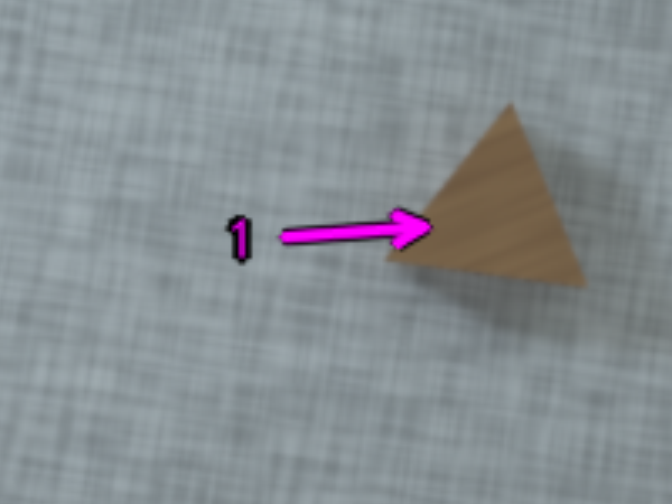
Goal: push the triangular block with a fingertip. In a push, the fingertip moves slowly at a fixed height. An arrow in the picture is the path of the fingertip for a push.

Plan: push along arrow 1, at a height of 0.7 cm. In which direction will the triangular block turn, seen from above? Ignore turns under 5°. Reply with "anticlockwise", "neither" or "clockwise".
anticlockwise
